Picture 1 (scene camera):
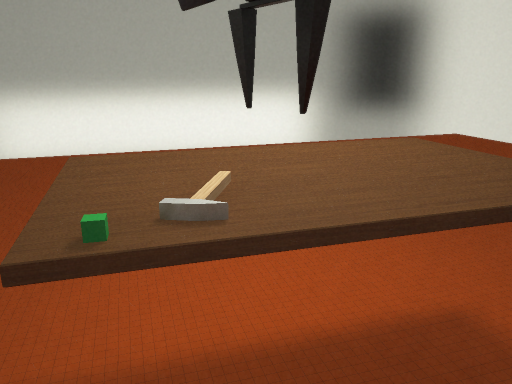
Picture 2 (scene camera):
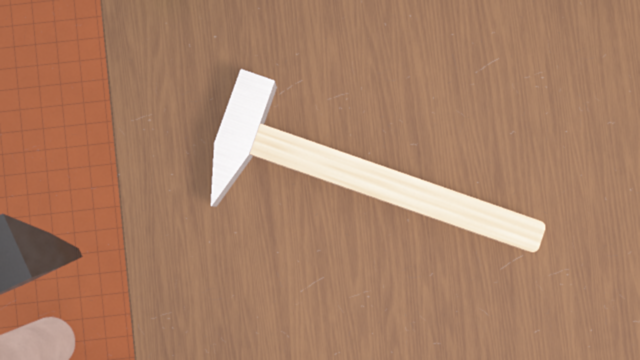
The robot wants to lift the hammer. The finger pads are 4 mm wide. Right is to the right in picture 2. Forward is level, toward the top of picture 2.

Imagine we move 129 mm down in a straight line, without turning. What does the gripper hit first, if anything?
Nothing
